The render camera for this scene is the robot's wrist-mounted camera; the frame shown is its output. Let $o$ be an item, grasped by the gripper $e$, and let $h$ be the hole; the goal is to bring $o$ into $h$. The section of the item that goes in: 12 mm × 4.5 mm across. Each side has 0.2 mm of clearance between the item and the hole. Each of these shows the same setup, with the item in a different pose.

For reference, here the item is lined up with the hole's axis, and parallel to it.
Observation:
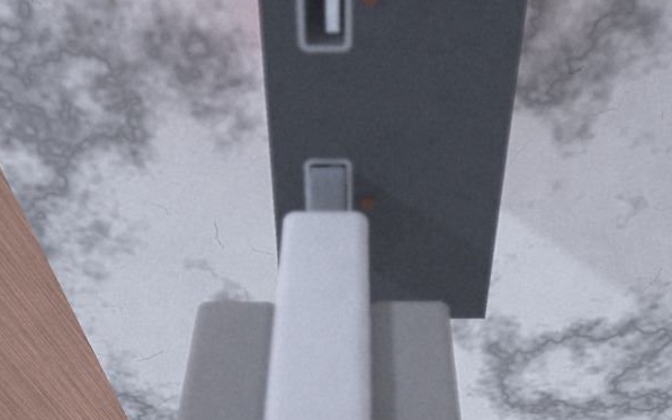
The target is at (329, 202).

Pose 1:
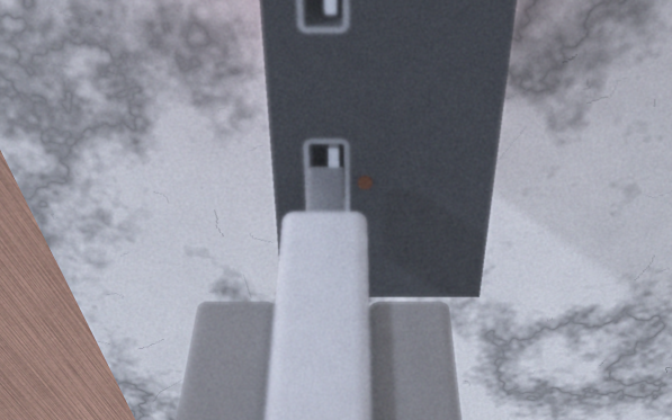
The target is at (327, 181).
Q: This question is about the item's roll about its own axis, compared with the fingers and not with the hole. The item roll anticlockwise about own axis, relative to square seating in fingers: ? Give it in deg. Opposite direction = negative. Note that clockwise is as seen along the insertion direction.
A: 0
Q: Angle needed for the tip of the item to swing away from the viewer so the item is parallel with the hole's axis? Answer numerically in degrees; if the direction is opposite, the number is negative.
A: 0
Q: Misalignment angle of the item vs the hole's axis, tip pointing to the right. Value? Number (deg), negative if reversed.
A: 0
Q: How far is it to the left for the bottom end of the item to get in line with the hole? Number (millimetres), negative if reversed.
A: +0.1
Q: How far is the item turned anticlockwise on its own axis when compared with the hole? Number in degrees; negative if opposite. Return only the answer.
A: 0

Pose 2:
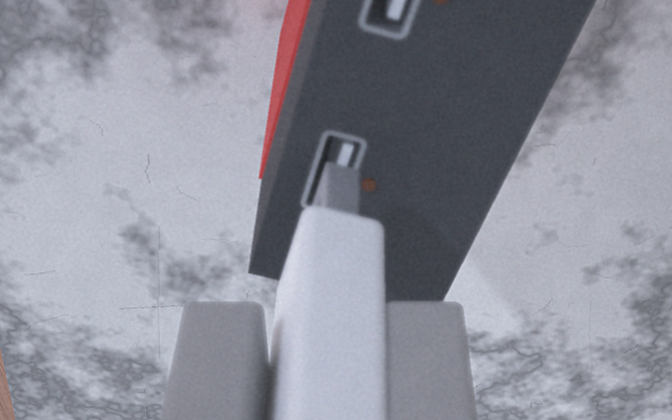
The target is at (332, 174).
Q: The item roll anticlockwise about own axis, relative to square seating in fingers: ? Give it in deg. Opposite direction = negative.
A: -17
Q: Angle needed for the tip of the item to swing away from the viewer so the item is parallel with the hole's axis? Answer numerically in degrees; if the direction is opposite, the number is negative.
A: 0
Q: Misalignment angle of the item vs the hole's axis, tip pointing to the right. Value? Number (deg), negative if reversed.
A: 0
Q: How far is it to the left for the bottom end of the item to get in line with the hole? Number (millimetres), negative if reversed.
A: 0.0
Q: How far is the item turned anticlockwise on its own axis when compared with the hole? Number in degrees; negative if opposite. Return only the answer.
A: 0

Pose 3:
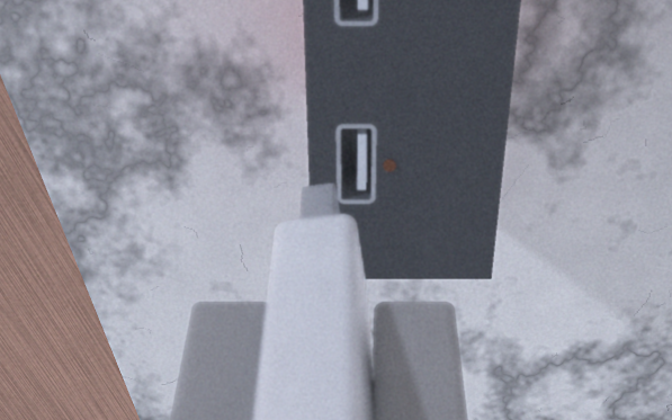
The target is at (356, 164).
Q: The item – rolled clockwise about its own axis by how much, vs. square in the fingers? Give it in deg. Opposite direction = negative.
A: -8
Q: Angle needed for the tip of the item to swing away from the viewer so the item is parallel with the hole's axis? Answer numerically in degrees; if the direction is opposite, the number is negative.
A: 0
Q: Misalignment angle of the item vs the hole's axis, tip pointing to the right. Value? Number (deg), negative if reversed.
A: -1
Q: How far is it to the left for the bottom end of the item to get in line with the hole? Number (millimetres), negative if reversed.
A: -4.3
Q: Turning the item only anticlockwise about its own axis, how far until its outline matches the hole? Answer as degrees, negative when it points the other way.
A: -8

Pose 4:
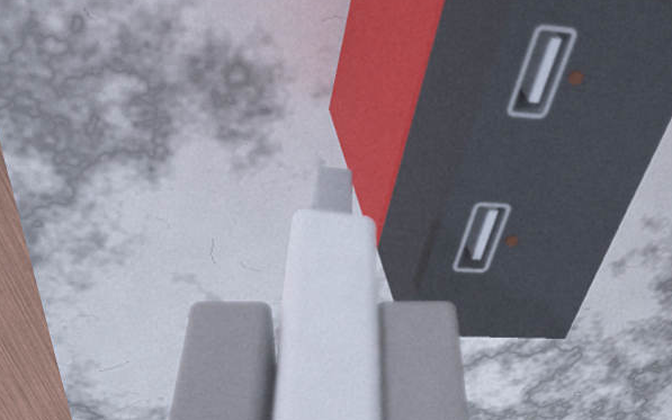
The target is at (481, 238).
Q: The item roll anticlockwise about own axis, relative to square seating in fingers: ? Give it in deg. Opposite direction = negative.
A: -8
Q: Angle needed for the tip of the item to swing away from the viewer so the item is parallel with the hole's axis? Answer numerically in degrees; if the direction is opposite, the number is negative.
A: -4
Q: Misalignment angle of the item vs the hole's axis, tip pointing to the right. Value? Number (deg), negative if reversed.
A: +10
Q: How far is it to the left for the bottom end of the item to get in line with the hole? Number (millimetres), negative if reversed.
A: -18.8
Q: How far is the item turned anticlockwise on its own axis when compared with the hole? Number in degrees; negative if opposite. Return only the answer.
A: +3

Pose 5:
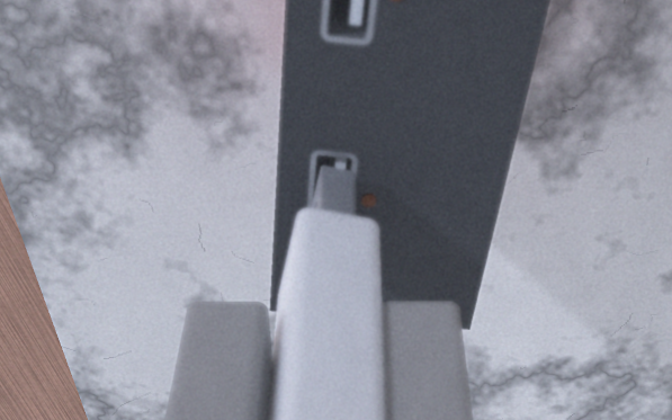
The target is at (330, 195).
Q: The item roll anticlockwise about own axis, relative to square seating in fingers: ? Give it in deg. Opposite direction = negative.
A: -13
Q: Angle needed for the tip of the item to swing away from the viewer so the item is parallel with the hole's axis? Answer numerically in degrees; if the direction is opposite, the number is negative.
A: +3
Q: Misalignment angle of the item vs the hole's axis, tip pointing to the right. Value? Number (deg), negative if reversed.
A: -2
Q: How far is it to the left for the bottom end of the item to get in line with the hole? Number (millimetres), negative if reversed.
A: -0.1
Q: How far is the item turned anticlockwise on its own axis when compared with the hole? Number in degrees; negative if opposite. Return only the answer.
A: -7

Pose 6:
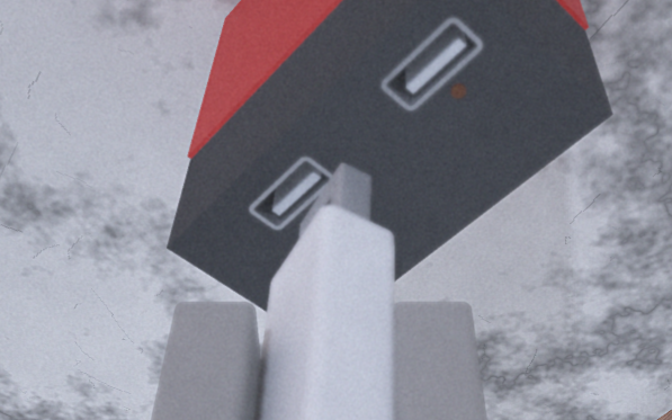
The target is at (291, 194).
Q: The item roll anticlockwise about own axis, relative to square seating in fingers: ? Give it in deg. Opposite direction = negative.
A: -29
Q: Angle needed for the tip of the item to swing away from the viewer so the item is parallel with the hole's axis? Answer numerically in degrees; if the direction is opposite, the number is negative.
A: 0
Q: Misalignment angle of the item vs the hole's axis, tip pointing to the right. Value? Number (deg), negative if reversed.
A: 0
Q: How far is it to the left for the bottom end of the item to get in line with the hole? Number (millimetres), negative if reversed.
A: +6.2
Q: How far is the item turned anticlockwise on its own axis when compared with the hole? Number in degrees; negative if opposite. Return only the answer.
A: +13

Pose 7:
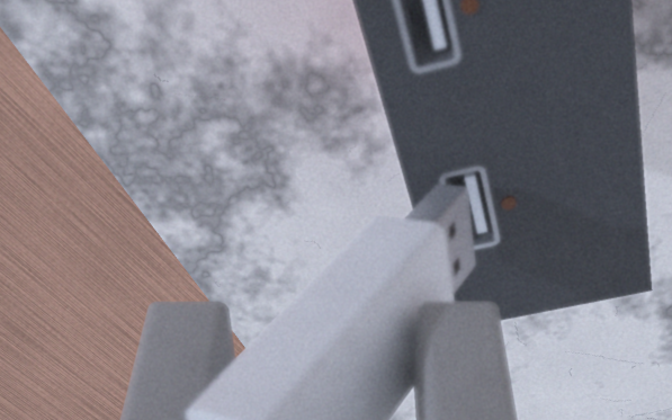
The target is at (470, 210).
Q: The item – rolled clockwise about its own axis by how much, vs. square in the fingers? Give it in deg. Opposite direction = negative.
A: -11
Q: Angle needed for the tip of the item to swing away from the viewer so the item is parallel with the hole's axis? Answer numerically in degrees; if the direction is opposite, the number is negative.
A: -9
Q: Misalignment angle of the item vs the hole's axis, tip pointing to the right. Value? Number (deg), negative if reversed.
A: +28
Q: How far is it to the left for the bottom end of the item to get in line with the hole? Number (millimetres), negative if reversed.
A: -2.1
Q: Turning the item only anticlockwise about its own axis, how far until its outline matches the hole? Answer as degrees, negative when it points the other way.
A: +4
